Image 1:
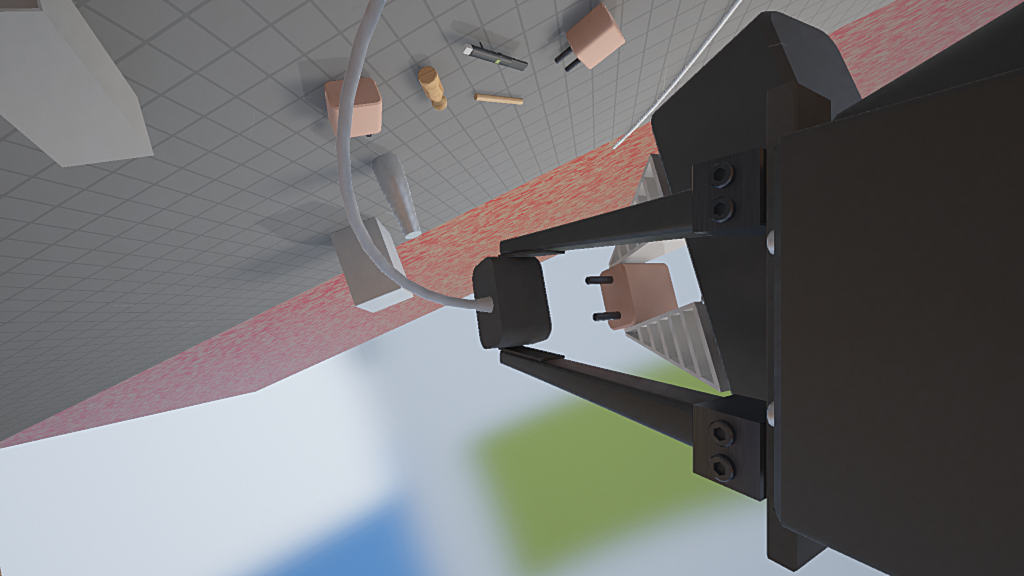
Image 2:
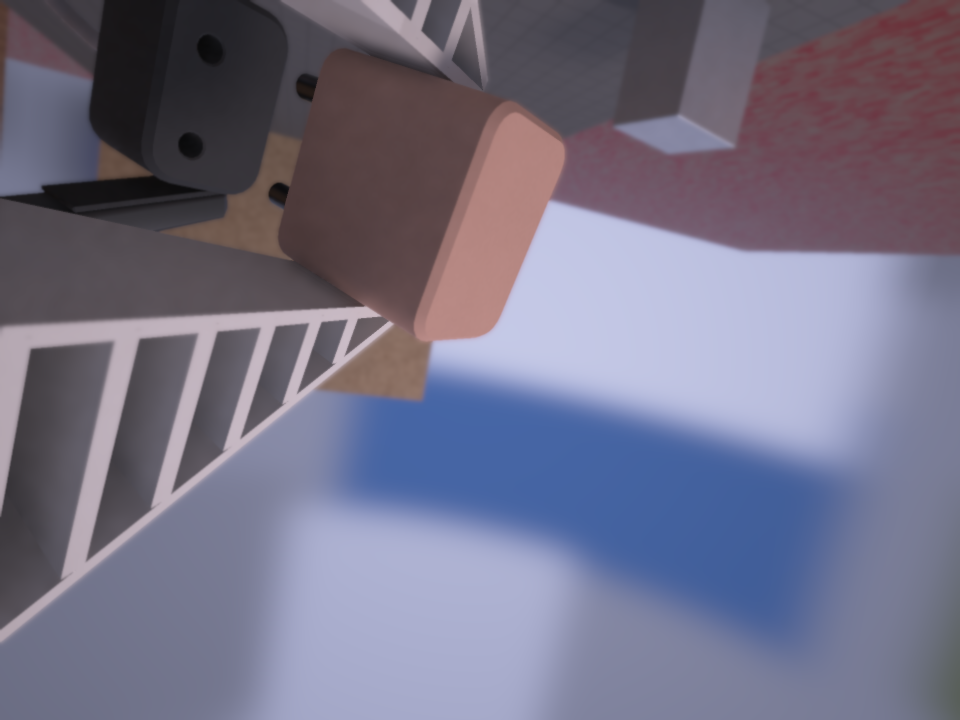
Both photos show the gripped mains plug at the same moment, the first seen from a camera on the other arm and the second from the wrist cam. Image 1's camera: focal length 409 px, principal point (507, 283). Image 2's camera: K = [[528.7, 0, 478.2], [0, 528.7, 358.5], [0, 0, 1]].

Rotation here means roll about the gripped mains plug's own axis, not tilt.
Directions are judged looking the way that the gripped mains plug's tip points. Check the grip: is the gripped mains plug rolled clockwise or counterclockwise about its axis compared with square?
Counterclockwise

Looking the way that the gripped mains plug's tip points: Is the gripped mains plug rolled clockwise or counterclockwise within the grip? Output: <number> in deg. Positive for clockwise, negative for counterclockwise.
-2

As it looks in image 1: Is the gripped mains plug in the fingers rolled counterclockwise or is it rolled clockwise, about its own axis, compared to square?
Clockwise
